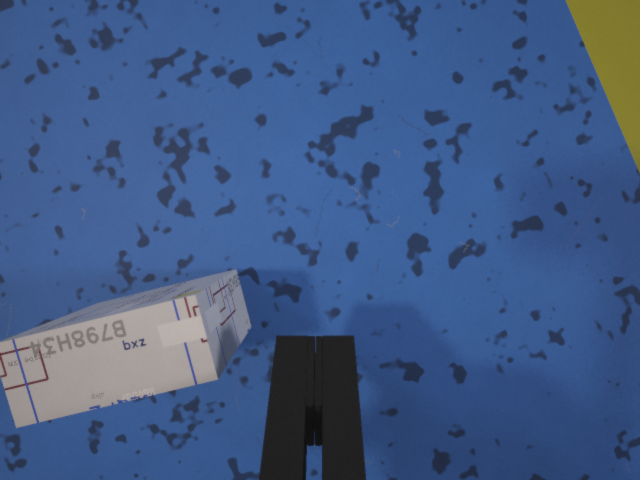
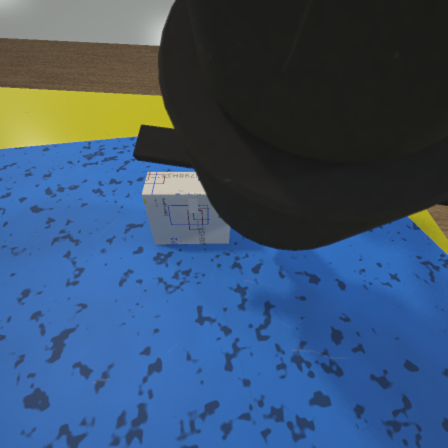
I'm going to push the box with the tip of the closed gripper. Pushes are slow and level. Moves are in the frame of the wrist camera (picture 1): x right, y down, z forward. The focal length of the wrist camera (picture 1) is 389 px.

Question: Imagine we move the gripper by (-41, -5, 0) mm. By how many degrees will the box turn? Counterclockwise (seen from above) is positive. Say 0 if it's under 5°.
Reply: 0

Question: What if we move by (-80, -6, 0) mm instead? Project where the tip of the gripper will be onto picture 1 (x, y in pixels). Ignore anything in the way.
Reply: (71, 339)

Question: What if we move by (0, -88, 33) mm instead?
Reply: (316, 119)

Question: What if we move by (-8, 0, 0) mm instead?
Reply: (290, 357)

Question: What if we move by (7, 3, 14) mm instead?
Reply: (336, 354)
